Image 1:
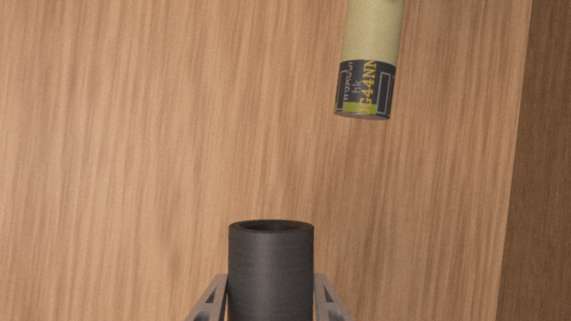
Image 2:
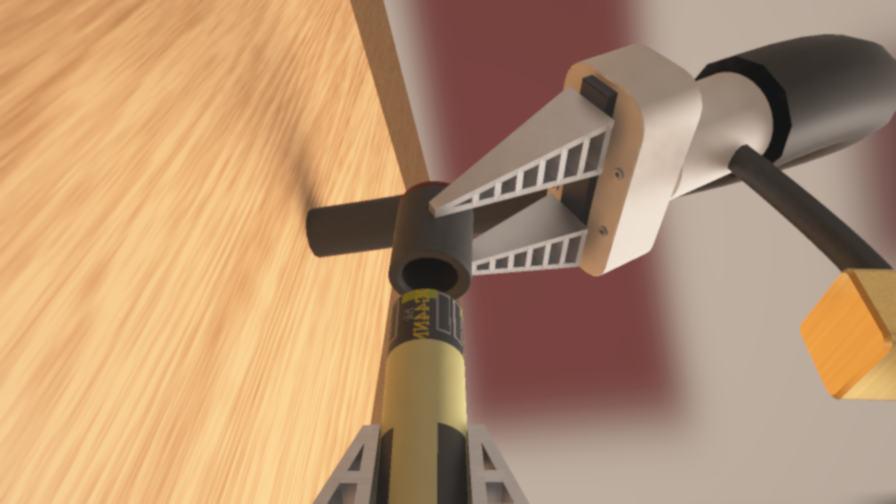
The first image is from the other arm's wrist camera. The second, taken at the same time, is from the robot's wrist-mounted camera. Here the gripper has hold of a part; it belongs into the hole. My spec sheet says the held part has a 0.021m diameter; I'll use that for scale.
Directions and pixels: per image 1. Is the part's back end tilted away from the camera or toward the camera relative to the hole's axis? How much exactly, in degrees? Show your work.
If it were straight, the part would be seen about 98° from end-on
It's seen about 96° from end-on
Its back end leans 98 - 96 = 2° toward the camera, so its tip points away from the camera
Answer: Toward, 2°
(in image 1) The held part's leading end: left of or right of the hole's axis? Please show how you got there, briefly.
Tip at (360,116), hole at (271,225)
Gap along the axis ≈ 41.5 mm
Pushed straight in, it lands at (360,227)
Its miss has a component of 88.6 px right
Scale that way ≈ 2.65 px/mm
Offset = 88.6 / 2.65 = 33.4 mm
Answer: Right
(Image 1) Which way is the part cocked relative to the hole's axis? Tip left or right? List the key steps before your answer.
Tip at (360,116)
30 mm back along its center line: (371,36)
If it were straight, that would be at (361,37)
The difference has a component of 9.2 px right
At about 2.7 px/mm, that's 9.2 / 2.7 = 3.4 mm
Its back end leans asin(3.4 / 30) = 7° that way, so its tip points left
Answer: Left
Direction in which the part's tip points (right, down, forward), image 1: [-0.12, 0.99, 0.04]
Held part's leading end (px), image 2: (426,313)
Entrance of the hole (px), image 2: (429,279)
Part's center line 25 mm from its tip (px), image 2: (425,383)
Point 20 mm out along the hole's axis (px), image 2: (425,321)
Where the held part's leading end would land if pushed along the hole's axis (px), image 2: (435,217)
